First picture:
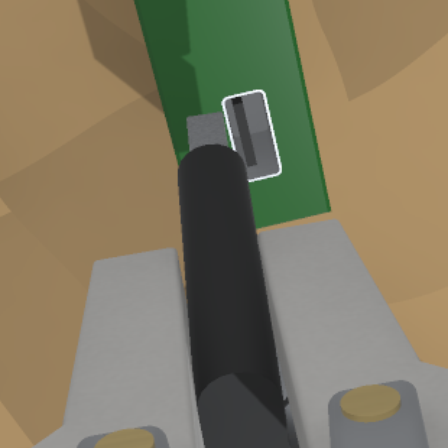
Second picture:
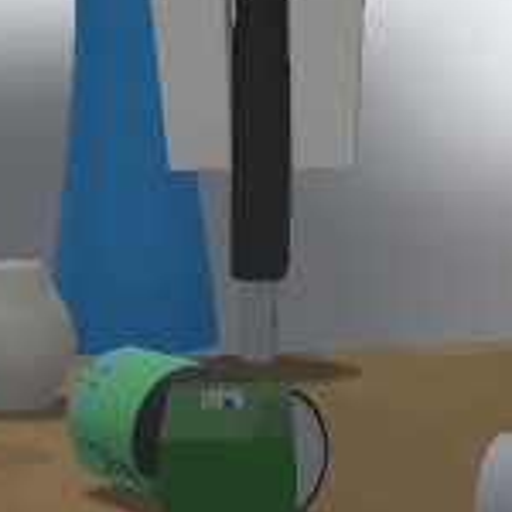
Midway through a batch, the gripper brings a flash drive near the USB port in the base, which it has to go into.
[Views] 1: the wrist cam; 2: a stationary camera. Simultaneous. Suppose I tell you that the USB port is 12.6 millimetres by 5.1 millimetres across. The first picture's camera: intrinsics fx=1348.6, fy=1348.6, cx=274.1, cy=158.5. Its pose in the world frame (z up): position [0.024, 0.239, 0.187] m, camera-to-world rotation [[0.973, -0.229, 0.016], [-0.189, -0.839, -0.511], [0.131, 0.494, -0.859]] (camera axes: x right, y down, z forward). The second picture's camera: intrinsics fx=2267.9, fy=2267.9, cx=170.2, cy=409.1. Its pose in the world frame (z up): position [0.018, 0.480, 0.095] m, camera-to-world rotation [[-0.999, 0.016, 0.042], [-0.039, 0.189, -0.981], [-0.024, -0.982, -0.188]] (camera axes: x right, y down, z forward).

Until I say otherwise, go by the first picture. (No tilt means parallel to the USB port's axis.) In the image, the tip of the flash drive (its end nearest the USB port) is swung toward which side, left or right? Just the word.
right
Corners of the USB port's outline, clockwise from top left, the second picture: [206, 392], [239, 391], [239, 407], [204, 408]
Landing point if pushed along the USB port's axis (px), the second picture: [260, 402]
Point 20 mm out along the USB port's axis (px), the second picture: [219, 264]
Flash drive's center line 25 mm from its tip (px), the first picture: [225, 269]
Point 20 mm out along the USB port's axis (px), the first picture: [272, 218]
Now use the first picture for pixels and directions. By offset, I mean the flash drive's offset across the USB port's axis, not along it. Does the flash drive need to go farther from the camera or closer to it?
Farther from the camera, by 2.6 mm.
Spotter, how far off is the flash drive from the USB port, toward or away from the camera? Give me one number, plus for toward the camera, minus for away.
+2.6 mm
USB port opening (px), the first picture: [252, 136]
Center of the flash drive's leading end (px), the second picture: [259, 356]
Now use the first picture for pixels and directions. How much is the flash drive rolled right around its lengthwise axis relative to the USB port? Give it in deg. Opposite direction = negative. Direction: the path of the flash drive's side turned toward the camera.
4.1
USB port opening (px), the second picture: [222, 399]
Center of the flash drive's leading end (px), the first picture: [211, 155]
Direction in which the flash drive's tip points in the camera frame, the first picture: [-0.10, -0.50, 0.86]
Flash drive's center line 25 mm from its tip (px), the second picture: [261, 184]
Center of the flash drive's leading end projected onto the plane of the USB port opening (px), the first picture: [206, 128]
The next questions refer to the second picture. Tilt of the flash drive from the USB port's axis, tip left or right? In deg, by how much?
1.7° left
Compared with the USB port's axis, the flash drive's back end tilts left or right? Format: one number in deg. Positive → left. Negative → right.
-1.7
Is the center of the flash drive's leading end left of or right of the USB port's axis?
Right
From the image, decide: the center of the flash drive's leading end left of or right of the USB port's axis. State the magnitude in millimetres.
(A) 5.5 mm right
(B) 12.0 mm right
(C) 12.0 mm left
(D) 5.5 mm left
A
